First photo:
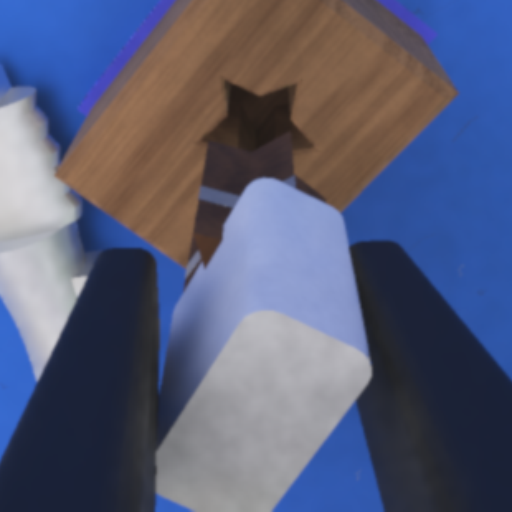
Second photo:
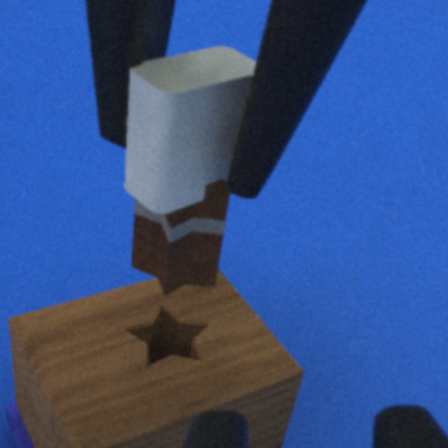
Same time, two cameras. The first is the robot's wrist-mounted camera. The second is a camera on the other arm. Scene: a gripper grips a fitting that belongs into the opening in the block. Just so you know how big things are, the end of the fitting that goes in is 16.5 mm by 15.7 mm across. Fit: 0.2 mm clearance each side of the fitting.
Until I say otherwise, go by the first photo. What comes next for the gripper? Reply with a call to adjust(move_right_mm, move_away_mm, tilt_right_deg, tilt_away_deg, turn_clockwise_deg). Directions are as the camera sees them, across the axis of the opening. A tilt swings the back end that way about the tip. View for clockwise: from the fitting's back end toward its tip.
adjust(0.0, 0.0, 0, 0, 11)

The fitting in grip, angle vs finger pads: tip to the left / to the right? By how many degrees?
6° right
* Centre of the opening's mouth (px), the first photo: [258, 128]
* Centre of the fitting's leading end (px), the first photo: [257, 184]
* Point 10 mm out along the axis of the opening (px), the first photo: [257, 157]
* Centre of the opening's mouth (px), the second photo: [169, 335]
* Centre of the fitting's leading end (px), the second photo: [176, 269]
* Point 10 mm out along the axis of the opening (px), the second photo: [173, 300]
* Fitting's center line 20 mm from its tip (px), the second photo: [186, 182]
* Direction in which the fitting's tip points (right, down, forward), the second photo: [-0.15, 0.76, 0.63]
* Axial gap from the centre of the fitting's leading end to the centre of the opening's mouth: 18.0 mm
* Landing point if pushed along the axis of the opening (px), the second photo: [169, 335]
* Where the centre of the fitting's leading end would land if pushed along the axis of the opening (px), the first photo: [258, 128]
